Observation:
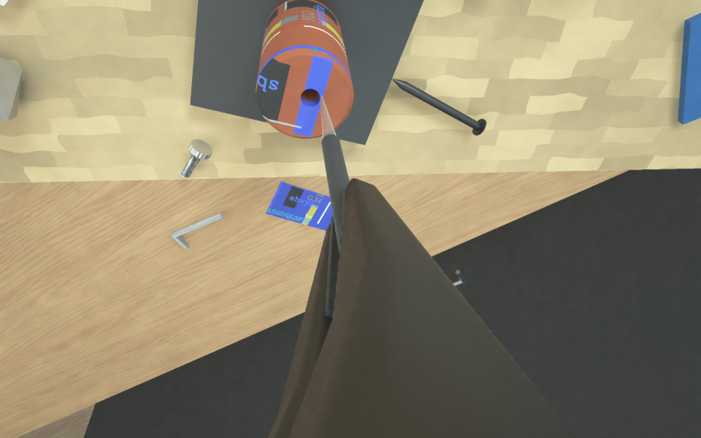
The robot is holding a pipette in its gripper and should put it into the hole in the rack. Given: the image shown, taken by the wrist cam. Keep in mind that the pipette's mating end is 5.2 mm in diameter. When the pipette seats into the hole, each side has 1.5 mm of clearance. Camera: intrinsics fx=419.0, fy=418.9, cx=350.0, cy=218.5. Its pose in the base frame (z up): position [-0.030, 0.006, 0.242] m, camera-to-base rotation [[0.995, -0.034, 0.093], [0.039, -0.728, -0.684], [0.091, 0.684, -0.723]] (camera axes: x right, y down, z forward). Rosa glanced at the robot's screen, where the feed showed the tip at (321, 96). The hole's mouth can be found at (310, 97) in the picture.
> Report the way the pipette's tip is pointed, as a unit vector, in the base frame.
[-0.03, -0.12, -0.99]

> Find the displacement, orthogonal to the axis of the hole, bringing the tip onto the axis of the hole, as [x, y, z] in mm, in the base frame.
[-4.5, -0.8, 0.0]

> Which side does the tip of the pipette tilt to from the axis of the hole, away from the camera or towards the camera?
away

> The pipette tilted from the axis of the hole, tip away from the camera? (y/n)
yes

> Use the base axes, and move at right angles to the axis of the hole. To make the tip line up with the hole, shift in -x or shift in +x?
-x

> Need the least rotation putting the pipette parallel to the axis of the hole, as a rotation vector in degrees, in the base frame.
[7, -2, 0]

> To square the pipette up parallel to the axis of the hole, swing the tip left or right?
right
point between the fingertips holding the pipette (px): (350, 208)
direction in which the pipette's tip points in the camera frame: [-0.13, -0.59, 0.80]
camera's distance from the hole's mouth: 18.3 cm
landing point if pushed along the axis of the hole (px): (321, 96)
